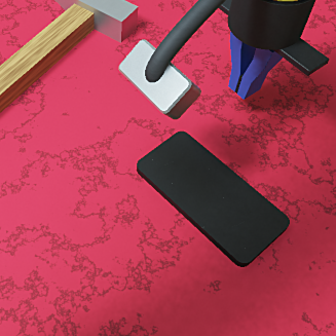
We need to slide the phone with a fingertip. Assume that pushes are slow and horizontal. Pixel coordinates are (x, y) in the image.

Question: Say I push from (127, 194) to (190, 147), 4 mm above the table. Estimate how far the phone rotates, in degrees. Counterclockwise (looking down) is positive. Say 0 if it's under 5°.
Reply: -43
